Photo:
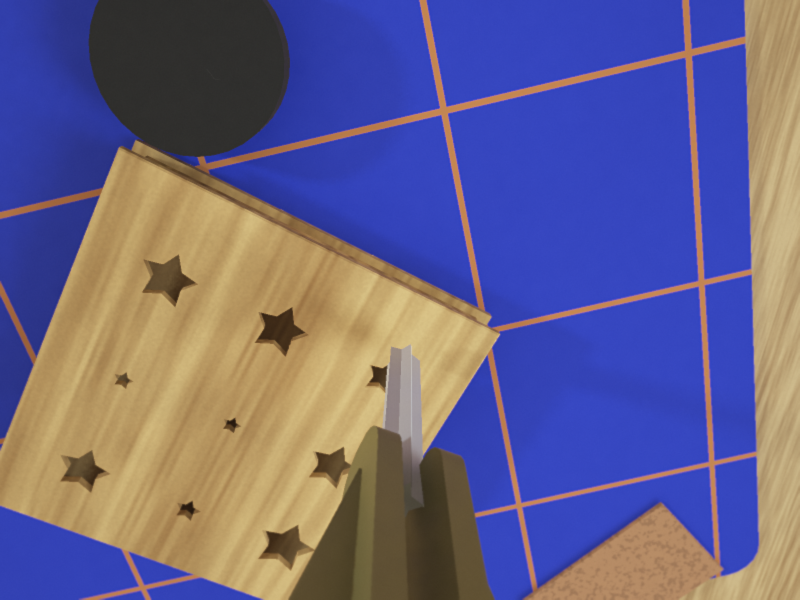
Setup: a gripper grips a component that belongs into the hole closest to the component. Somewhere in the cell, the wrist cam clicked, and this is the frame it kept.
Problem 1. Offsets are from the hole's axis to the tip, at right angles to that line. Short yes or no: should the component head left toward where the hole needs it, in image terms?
Yes
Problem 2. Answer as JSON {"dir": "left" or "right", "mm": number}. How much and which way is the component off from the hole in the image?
{"dir": "right", "mm": 4.9}
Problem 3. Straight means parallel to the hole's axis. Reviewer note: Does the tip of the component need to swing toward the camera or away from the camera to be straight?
The tip needs to swing 3° toward the camera.
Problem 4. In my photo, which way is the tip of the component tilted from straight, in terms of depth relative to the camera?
Away from the camera
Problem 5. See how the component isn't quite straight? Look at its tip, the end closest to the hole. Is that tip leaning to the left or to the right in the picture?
Right
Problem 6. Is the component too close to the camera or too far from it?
Too close
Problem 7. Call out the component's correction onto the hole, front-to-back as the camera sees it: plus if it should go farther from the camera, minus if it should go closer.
+7.8 mm
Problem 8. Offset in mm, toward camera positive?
7.8 mm
